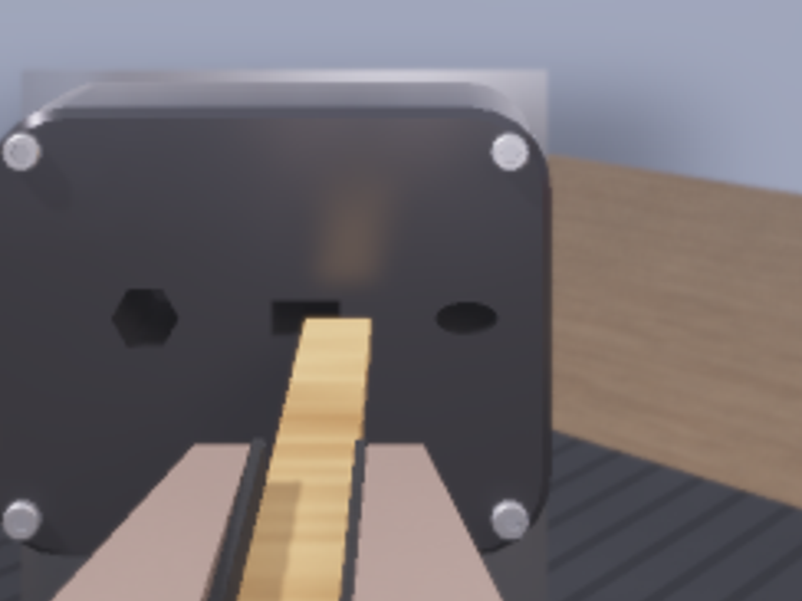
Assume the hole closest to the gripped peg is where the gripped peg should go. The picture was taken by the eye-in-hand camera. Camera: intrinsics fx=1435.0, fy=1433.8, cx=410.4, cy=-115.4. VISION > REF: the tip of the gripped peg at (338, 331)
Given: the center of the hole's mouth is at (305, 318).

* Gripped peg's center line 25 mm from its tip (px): (326, 405)
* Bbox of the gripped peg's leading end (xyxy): [306, 317, 370, 345]
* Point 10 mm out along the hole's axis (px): (299, 343)
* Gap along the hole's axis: 8.5 mm
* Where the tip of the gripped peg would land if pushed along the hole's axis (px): (341, 310)
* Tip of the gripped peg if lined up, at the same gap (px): (300, 339)

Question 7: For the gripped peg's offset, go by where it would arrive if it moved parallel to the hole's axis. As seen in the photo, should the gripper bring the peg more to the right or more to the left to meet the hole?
It should bring it more to the left.

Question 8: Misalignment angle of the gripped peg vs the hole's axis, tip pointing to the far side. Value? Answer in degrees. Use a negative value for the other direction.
0.0

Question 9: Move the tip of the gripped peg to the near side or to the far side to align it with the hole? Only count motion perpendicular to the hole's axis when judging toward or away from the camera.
Far side

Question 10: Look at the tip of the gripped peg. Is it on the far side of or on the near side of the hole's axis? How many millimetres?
1.9 mm to the near side

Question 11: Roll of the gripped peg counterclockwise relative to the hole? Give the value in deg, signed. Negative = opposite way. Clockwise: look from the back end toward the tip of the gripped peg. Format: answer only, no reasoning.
0.0
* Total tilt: 0.0°
